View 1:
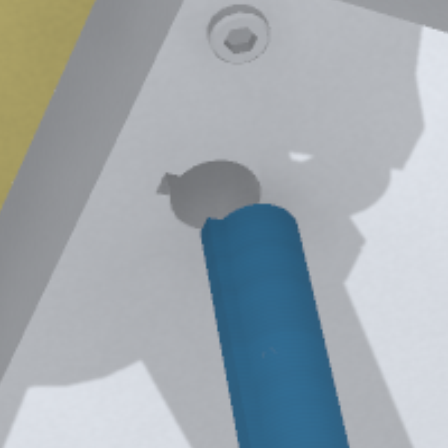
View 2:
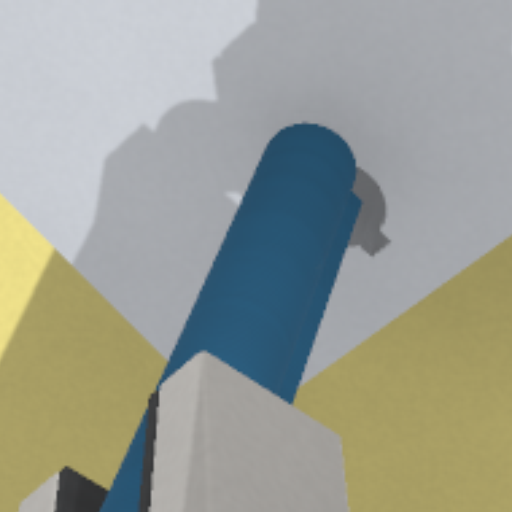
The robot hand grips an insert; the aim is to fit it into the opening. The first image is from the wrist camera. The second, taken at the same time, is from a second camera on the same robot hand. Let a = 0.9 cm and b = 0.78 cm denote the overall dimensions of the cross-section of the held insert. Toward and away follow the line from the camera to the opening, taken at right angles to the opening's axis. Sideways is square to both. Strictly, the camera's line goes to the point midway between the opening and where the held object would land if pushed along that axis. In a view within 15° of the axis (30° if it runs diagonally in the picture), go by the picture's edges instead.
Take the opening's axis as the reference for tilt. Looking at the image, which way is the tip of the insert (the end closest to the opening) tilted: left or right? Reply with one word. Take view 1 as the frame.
right

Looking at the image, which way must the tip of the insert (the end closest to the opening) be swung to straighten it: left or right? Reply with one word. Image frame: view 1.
left

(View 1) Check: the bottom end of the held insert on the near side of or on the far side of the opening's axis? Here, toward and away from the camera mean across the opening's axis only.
Far side

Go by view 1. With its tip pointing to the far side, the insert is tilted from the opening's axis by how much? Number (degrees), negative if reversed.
-3.4

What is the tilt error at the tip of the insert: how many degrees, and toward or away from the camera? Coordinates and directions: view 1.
3.4° toward the camera

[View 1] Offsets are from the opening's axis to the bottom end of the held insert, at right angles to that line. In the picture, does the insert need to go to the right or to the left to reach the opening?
It needs to go to the left.

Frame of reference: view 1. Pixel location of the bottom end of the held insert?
(256, 232)

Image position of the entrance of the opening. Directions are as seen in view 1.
(215, 196)

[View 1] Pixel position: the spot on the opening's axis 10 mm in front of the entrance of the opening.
(233, 268)

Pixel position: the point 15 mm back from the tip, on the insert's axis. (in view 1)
(281, 352)

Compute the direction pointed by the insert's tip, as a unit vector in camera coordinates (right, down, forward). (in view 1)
[-0.23, -0.69, 0.69]

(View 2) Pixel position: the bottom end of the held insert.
(309, 165)

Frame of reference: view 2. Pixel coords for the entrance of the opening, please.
(337, 205)

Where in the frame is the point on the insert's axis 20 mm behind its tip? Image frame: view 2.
(261, 283)

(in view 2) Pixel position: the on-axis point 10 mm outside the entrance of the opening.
(310, 267)

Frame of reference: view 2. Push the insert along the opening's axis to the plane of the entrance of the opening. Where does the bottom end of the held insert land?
(314, 155)

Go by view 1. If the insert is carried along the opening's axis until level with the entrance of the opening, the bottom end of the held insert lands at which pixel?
(252, 221)

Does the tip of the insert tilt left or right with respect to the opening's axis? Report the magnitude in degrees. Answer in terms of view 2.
1.4 degrees left
